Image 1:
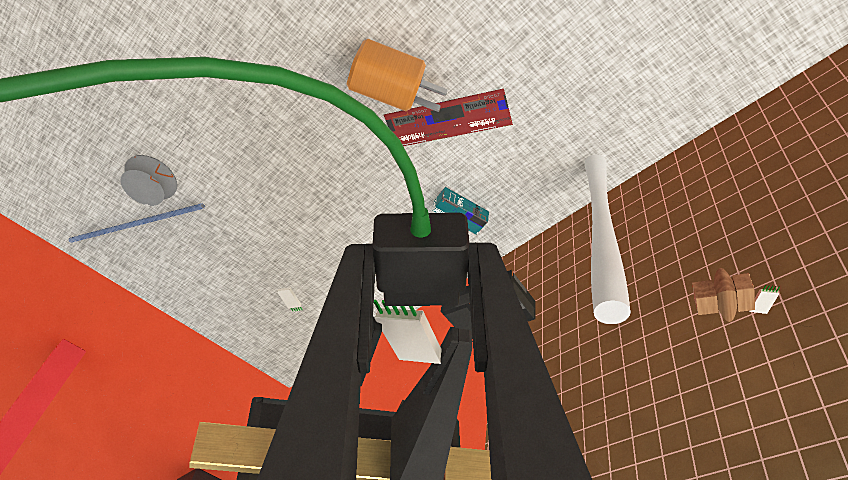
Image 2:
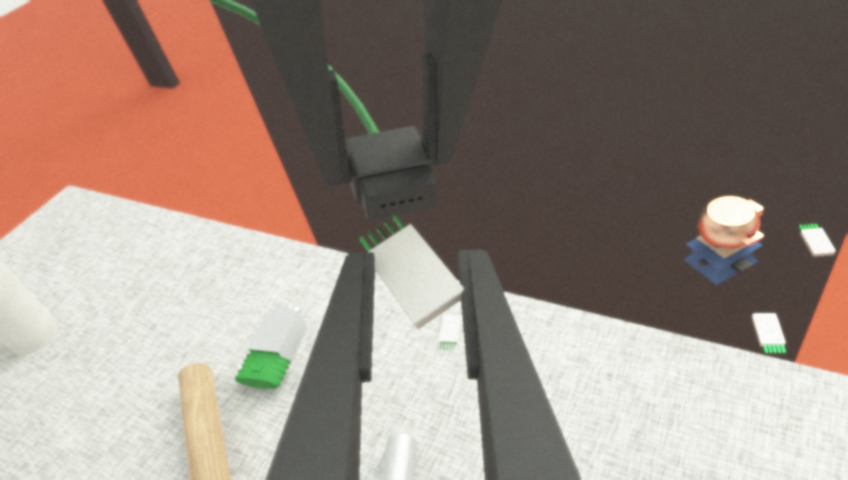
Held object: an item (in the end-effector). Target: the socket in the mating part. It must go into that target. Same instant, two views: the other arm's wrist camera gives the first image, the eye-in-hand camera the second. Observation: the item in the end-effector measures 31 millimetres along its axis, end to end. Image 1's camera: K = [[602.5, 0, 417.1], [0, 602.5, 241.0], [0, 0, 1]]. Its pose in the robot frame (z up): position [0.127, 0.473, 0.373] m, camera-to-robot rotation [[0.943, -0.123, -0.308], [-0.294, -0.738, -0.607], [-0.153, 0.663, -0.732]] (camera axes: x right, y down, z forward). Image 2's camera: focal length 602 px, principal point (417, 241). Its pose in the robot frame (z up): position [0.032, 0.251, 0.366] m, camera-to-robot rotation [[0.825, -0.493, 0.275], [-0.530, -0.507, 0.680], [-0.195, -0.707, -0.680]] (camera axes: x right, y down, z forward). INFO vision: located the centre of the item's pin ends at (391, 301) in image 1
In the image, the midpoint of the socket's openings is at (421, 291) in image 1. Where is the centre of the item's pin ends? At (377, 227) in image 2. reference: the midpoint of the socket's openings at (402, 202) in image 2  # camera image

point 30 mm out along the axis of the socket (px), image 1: (422, 351)
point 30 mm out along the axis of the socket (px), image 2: (435, 288)
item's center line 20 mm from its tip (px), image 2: (417, 279)
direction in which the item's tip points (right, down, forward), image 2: [-0.51, -0.63, 0.58]
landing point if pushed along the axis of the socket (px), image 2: (372, 212)
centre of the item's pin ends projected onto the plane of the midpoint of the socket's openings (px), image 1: (390, 288)
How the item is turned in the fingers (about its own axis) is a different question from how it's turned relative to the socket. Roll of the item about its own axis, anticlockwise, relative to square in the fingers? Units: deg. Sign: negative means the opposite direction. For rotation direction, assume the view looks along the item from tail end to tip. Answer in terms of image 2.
15
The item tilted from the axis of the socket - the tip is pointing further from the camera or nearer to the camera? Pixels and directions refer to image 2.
nearer
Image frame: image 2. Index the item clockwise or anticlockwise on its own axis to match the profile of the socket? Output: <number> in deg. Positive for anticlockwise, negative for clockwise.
-15
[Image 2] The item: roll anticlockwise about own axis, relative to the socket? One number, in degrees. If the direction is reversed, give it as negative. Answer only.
15
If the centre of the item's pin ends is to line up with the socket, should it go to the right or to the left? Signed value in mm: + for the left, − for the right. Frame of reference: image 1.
-8.1
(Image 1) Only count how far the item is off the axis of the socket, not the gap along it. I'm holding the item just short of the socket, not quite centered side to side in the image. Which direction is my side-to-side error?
Leftward.
